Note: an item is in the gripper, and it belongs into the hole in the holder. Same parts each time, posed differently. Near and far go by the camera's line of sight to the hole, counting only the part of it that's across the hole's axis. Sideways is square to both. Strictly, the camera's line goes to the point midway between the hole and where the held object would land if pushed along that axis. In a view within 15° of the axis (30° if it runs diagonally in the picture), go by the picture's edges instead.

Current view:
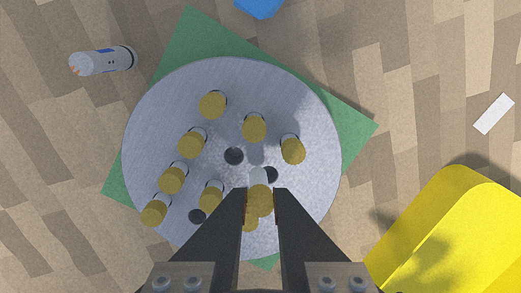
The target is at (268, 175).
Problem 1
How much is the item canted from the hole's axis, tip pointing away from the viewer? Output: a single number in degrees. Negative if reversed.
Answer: 0

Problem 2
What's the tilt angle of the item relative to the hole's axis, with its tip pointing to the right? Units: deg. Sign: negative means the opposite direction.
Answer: -1

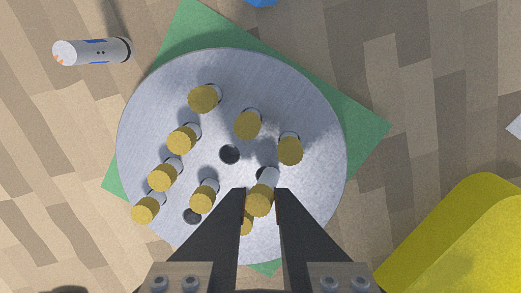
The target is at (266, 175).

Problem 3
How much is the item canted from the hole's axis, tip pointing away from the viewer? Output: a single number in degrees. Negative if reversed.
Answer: -1

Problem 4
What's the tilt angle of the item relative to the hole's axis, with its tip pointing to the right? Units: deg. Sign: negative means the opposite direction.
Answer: 8

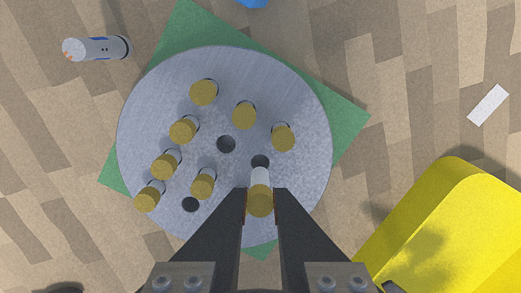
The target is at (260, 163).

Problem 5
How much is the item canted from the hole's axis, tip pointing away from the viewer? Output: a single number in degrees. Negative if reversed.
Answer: 0

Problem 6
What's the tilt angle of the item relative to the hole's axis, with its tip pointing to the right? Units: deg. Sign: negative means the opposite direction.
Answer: 0

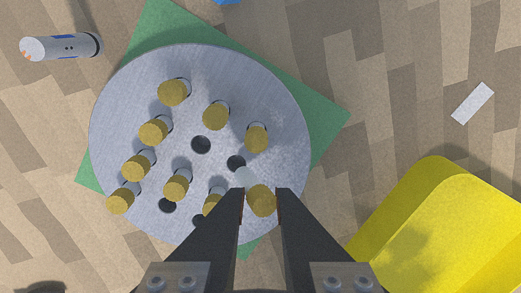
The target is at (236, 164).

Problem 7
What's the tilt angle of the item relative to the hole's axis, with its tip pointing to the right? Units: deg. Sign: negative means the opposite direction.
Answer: -21

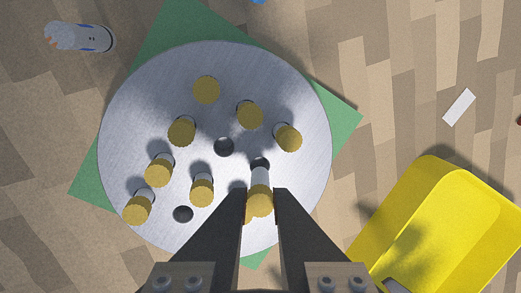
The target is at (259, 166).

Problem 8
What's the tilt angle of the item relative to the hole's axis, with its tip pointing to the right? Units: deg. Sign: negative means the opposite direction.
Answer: 9

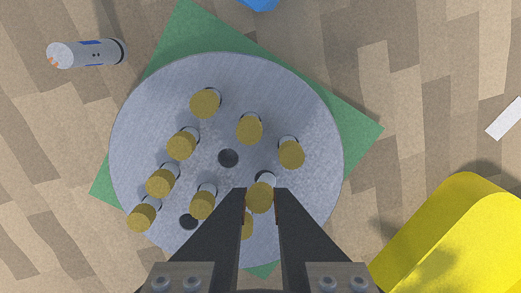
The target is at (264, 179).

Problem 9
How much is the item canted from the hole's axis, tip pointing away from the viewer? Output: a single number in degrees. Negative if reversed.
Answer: 11

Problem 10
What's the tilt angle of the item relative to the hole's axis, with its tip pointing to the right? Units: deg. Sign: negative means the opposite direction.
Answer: 8

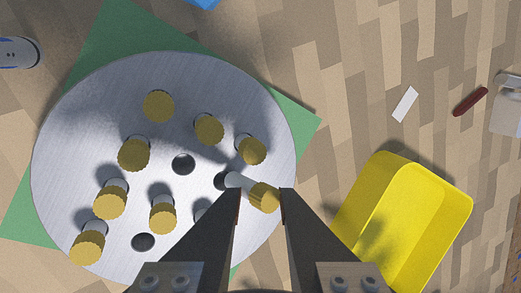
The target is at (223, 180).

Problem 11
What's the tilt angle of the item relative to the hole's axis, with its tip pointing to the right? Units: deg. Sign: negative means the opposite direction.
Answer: -19

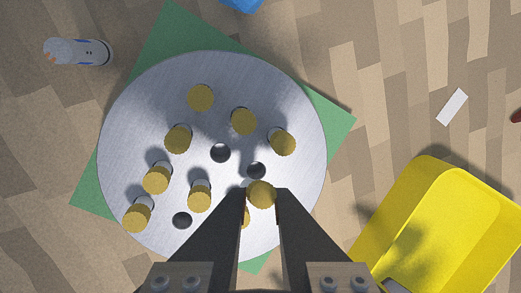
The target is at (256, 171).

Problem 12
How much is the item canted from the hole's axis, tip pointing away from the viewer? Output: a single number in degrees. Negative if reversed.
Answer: 15

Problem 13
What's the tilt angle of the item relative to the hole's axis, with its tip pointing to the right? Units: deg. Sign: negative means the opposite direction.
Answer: -10
